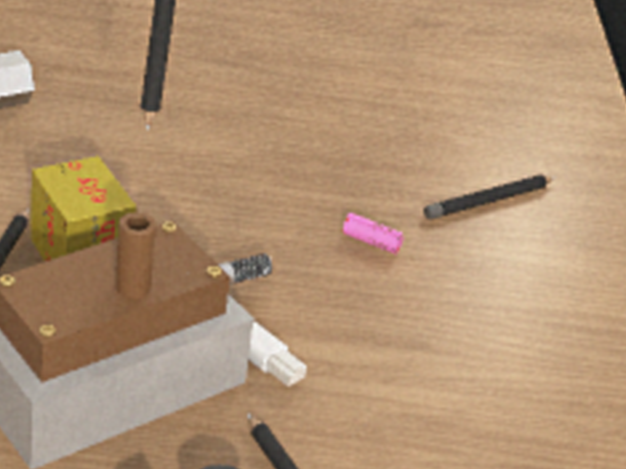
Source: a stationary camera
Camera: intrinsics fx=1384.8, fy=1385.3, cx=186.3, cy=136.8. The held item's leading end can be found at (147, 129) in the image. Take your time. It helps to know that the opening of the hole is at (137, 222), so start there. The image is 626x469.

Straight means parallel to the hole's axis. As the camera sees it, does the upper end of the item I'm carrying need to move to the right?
No
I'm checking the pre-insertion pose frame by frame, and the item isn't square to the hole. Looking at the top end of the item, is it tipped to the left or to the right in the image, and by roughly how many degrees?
To the right, about 3°
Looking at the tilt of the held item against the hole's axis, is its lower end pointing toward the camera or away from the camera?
Toward
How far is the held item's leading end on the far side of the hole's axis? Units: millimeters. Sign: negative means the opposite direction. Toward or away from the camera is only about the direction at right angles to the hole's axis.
+3
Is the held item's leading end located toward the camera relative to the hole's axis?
No
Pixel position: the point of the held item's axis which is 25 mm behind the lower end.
(154, 75)
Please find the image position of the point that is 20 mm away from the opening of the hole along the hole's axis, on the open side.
(140, 185)
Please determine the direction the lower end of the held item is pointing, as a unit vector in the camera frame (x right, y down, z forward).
[-0.14, 0.88, 0.46]
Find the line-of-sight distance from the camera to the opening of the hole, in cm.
60.9 cm
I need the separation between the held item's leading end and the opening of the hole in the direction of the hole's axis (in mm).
47
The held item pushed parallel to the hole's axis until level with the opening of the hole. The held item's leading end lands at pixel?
(140, 219)
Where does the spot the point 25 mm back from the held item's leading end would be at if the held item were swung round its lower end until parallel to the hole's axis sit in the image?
(151, 78)
